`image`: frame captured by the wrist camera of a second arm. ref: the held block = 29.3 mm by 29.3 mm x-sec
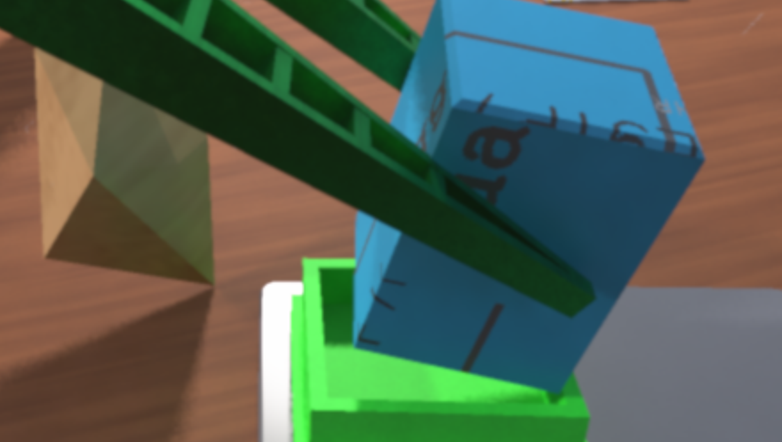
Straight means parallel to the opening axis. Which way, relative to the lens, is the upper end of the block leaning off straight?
Toward the lens

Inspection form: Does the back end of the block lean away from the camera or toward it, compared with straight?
The back end leans 6° toward the camera.

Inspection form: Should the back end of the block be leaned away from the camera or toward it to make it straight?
The back end should be leaned 6° away from the camera.

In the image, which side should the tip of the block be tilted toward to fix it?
Right

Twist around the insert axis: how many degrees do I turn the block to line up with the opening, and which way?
3°, counterclockwise

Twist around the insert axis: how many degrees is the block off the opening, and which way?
3°, clockwise

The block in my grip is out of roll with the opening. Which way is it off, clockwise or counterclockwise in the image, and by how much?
Clockwise, by 3°.

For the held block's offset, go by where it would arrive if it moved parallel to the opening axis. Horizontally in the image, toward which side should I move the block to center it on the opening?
The left.
